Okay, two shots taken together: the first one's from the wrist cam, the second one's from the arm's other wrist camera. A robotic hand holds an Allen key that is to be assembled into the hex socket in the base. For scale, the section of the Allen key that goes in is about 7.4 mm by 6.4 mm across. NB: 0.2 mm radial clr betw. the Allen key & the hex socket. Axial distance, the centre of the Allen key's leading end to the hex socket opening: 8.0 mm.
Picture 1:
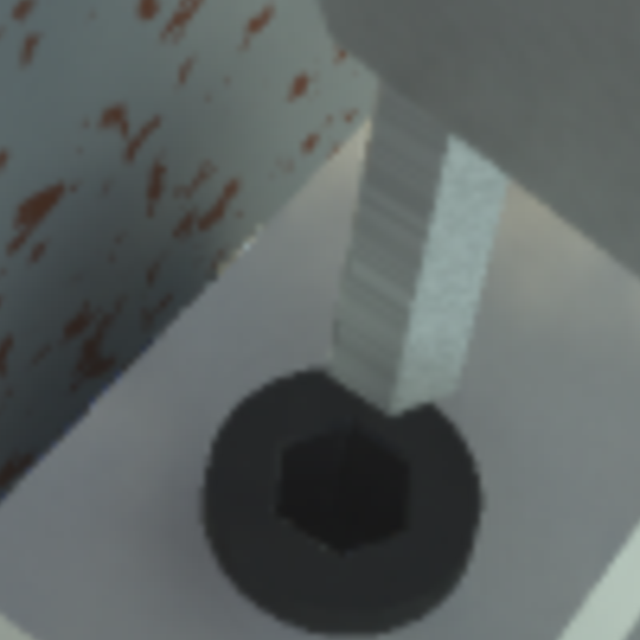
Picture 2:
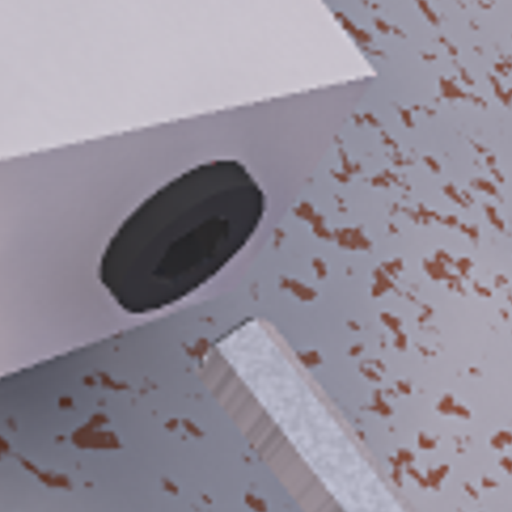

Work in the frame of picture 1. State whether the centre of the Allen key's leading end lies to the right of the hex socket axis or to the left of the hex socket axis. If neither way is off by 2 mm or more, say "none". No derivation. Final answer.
none
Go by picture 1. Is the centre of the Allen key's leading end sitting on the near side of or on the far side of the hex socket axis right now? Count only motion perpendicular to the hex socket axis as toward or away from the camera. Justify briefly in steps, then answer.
Picture 1: tip at [393, 358], hex socket at [344, 484]
Picture 2: tip at [230, 342], hex socket at [192, 251]
Let g be the gap along the axis, d the offset away from picture 1's camera, and s the offset to the right in picture 1
s ≈ 1.1 mm
In picture 1 it looks 6.6 mm out along the axis: 0.55 g + 0.83 d - 0.01 s = 6.6
In picture 2 it looks 6.8 mm out along the axis: 0.94 g - 0.13 d - 0.32 s = 6.8
Solving: g = 8.0 mm, d = 2.7 mm
Answer: far side
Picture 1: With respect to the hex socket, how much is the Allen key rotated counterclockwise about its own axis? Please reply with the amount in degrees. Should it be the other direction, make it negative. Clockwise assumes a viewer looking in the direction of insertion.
0
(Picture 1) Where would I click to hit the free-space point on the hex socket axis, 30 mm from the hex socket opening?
[426, 103]
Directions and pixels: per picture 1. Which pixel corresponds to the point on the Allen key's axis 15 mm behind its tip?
[433, 170]
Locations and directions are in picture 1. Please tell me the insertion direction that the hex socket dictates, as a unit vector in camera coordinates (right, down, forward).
[-0.11, 0.75, 0.65]
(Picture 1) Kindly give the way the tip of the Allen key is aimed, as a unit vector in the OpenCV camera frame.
[-0.10, 0.74, 0.66]
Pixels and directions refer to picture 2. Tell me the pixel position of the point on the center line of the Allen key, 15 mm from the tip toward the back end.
[347, 493]
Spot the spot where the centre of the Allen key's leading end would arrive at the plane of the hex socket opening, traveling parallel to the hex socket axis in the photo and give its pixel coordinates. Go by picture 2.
[167, 260]
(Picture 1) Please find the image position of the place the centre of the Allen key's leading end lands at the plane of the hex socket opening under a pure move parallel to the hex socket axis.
[373, 447]
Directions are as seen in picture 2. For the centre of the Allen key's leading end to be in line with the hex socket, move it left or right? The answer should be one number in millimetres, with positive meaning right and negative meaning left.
2.0
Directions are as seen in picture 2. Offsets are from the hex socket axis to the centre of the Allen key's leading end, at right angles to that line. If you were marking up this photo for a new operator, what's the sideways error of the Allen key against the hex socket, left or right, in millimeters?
Left, 2.0 mm
